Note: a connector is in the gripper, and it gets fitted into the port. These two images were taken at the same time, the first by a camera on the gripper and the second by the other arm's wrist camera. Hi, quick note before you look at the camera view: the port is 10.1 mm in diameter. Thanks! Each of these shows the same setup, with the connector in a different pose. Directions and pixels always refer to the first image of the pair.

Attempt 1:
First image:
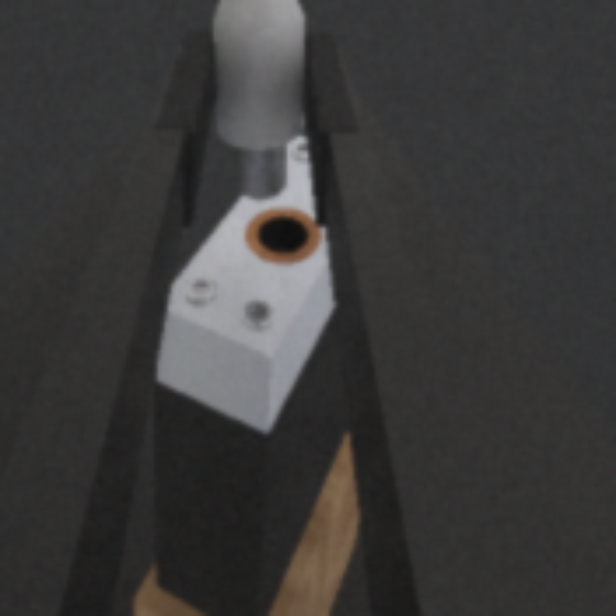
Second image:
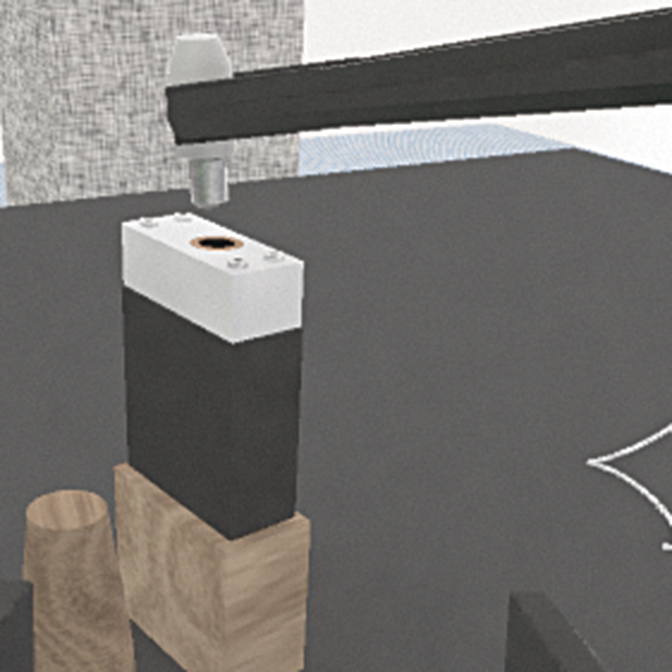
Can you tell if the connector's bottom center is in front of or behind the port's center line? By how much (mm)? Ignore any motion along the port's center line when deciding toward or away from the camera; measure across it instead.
0.8 mm in front
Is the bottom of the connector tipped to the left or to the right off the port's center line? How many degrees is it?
3° right
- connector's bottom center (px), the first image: [261, 188]
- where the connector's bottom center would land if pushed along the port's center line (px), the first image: [259, 236]

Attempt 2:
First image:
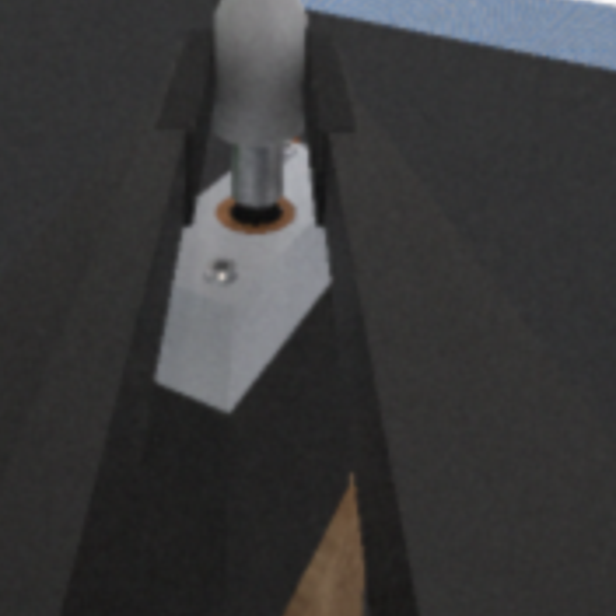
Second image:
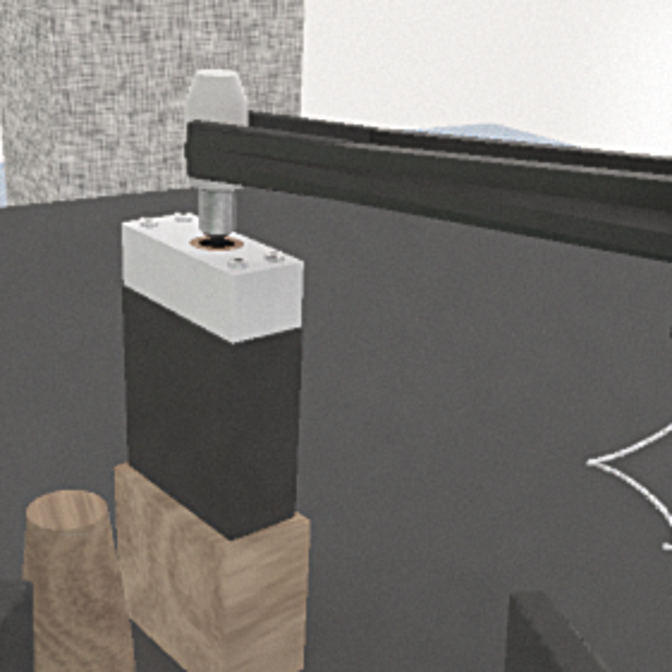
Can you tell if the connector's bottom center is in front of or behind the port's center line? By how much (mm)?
0.0 mm
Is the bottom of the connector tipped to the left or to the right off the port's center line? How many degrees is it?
1° right
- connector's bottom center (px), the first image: [256, 199]
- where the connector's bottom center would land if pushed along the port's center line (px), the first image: [256, 212]

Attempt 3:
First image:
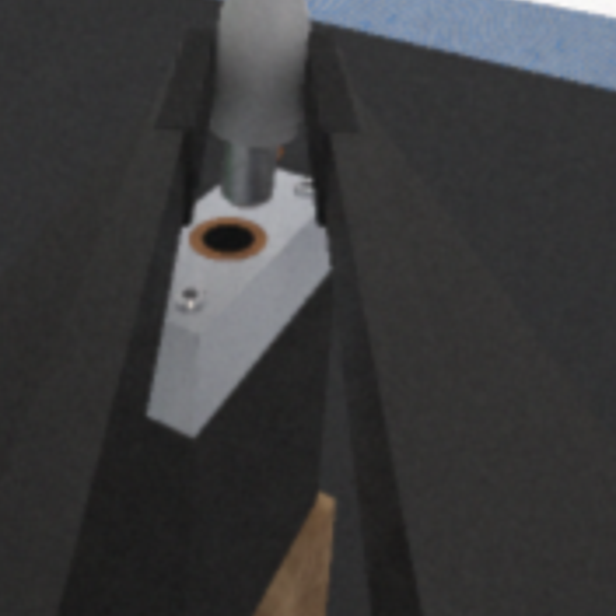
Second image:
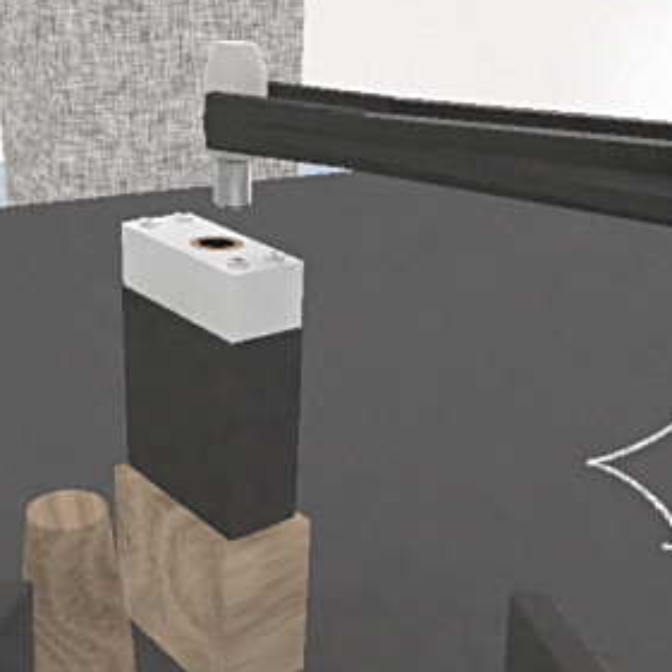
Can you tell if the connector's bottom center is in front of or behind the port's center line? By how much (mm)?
3.1 mm in front
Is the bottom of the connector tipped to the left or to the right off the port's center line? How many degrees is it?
2° left
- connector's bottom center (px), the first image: [246, 199]
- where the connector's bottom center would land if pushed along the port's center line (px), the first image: [242, 248]
